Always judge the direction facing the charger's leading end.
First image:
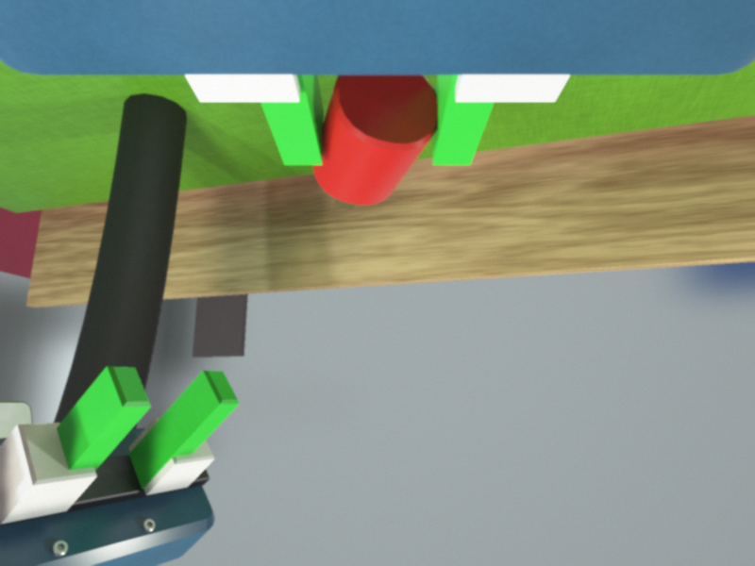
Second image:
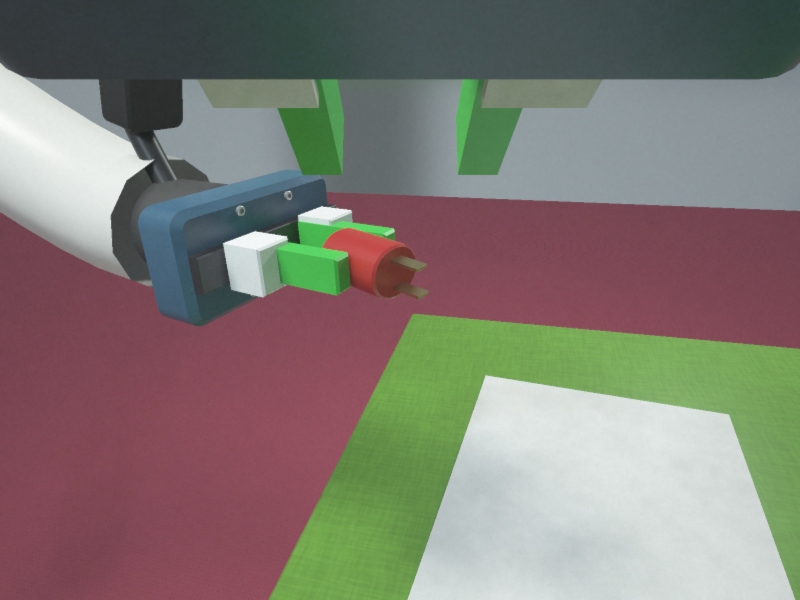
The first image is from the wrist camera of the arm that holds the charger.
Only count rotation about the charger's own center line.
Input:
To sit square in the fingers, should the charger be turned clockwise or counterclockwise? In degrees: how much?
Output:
Clockwise, 5°
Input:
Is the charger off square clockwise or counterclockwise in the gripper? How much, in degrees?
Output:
Counterclockwise, 5°
